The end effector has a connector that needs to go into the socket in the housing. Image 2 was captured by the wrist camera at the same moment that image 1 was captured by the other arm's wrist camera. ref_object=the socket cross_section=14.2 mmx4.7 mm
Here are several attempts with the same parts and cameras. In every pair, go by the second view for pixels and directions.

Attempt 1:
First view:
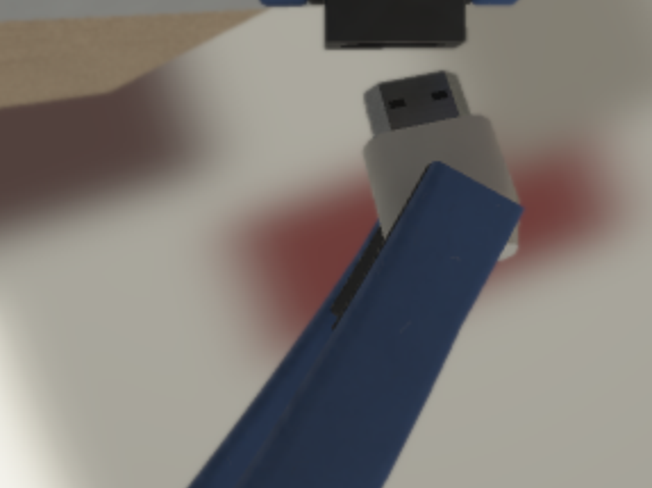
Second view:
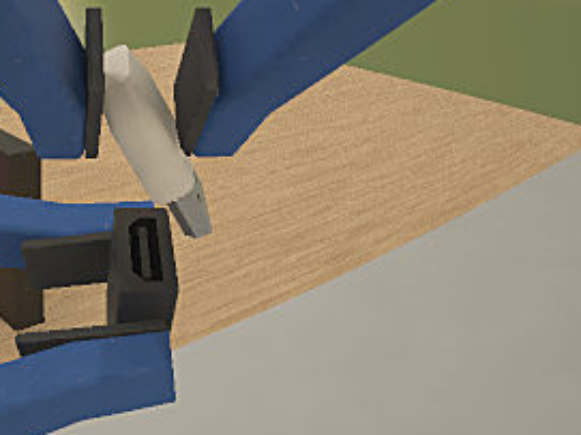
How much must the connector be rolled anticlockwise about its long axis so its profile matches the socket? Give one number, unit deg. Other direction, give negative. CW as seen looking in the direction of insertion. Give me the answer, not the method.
-1
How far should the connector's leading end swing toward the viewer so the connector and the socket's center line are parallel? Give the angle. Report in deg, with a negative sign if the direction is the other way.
-4
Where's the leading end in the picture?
(195, 213)
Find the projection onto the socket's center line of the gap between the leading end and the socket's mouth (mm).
4.8

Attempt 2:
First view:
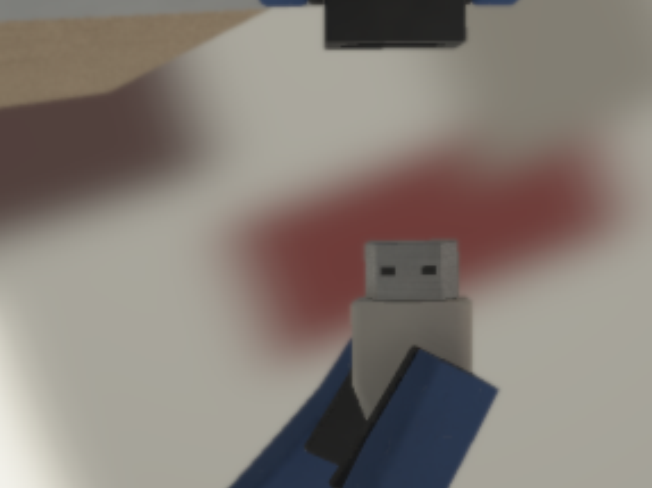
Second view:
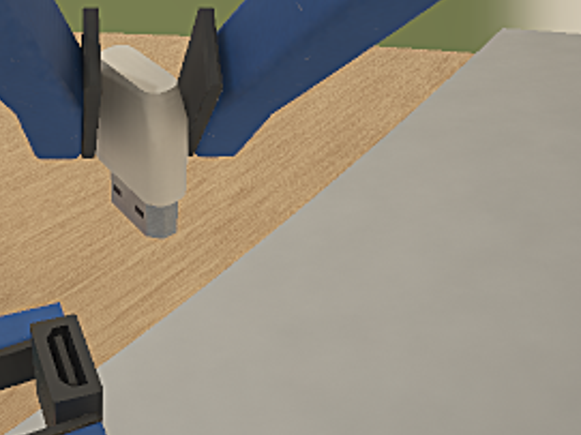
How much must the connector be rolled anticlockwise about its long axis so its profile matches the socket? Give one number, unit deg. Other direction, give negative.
-16
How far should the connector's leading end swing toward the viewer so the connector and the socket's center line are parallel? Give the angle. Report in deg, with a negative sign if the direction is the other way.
0
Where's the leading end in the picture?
(140, 214)
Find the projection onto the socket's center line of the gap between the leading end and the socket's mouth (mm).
28.5
